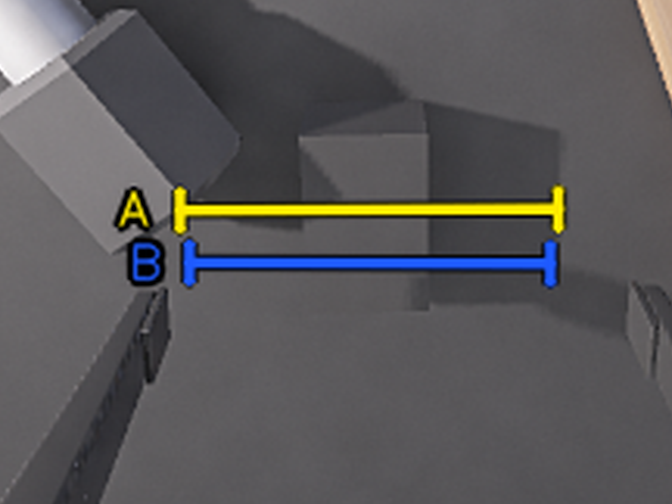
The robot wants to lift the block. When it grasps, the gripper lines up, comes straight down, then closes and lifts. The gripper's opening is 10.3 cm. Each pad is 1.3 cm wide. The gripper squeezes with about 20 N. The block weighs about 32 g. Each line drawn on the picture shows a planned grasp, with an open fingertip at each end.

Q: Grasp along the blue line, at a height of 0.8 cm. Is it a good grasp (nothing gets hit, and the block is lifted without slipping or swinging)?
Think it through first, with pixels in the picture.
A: Open fingertips: (189, 262) and (550, 263)
Way in: clear.
The fingers overlap it by 1.3 cm from their tips.
Width at the pads: 3.2 cm
Once gripped, the pads press on it head-on.
Weight: about 32 g
Center of mass: (366, 204), 2.2 cm horizontally from the middle of where it's gripped
The pads can hold that.
Answer: Yes
